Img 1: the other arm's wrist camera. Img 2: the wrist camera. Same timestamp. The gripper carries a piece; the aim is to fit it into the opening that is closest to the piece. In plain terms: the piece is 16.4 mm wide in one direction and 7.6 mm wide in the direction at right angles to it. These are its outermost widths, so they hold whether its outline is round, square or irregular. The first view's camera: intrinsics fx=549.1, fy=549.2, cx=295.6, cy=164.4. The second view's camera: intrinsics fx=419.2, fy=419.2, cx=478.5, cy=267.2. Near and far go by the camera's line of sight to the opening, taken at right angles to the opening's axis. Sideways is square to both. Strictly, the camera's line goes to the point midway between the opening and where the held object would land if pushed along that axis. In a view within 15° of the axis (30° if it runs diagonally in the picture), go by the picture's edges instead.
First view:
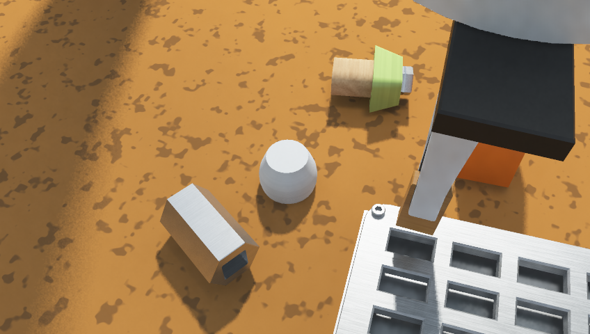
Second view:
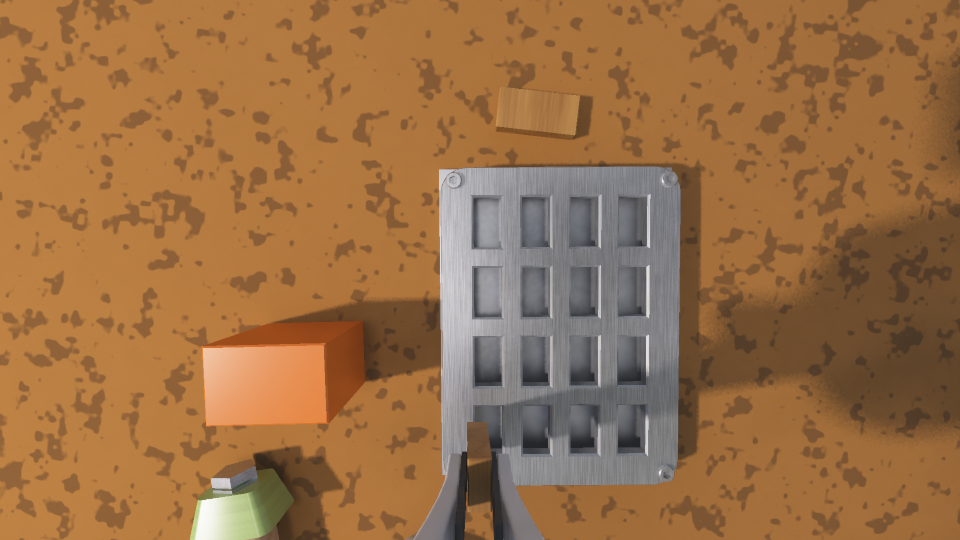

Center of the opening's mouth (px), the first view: [411, 244]
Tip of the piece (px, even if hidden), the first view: [415, 223]
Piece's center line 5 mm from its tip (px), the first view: [417, 218]
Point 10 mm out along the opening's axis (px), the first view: [414, 233]
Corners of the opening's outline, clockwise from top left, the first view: [391, 228], [435, 239], [432, 260], [386, 249]
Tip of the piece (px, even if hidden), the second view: [476, 443]
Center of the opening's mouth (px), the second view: [488, 431]
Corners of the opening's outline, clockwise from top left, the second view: [474, 407], [502, 406], [502, 455], [475, 455]
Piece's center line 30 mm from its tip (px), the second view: [479, 479]
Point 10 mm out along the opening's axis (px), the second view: [489, 442]
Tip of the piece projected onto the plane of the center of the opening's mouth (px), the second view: [476, 432]
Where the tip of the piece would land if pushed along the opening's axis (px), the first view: [412, 234]
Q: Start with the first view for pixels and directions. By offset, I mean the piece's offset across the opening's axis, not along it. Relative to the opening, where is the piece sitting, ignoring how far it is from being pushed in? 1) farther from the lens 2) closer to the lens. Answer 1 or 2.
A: 1
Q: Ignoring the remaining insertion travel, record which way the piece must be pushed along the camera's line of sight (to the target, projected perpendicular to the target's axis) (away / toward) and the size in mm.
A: Toward, 4.9 mm
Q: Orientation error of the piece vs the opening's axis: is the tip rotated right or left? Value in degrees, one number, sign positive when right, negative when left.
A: -4
